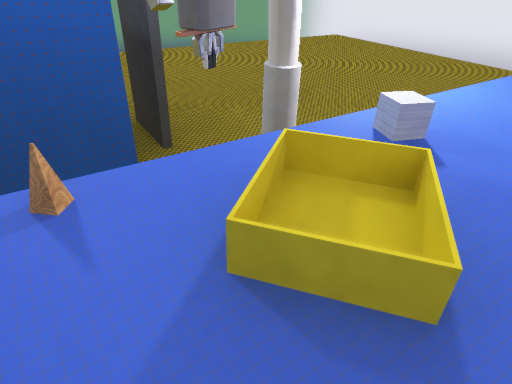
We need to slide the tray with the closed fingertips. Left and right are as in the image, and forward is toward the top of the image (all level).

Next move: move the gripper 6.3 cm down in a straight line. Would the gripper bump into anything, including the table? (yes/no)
no
